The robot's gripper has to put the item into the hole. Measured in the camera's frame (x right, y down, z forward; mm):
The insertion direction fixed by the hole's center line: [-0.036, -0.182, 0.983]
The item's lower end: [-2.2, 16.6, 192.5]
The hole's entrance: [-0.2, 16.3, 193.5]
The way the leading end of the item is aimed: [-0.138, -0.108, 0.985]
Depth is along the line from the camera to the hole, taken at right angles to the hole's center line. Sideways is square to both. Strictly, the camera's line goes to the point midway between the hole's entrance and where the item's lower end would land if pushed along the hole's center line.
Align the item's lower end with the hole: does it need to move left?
no
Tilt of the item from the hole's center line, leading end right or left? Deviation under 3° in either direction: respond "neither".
left
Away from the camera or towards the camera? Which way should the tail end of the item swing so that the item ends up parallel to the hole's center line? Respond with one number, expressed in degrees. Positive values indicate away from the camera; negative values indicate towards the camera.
4
